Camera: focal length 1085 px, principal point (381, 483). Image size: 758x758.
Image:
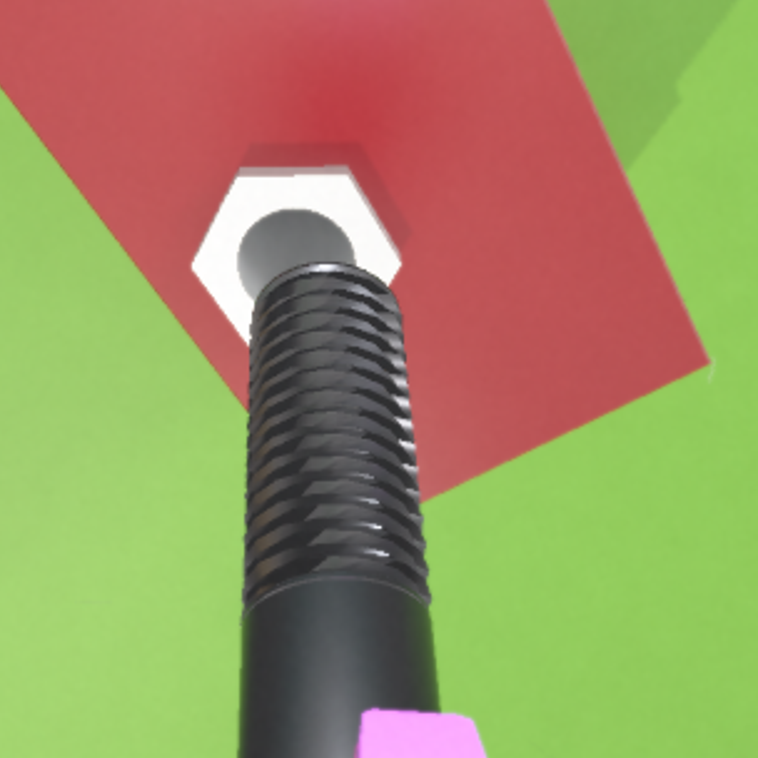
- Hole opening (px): (296, 265)
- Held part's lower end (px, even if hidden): (326, 317)
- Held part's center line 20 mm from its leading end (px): (331, 465)
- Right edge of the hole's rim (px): (356, 269)
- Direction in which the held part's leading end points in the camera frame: [-0.06, -0.77, 0.63]
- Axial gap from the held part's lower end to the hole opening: 37 mm
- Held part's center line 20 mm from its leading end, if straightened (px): (324, 418)
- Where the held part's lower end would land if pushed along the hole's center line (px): (329, 193)
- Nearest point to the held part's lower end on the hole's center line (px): (285, 403)
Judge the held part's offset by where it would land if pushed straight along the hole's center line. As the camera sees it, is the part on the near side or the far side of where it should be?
the near side
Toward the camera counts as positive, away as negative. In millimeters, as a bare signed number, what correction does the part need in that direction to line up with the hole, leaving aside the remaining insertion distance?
-10
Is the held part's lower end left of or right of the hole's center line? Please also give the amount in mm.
Right, 4 mm
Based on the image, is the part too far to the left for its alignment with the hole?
No
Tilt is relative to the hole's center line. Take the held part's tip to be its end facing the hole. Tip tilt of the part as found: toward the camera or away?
As found, the tip is tilted 16° toward the camera.
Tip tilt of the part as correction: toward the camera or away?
As correction, the tip should be tilted 16° away from the camera.
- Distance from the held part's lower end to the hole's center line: 11 mm
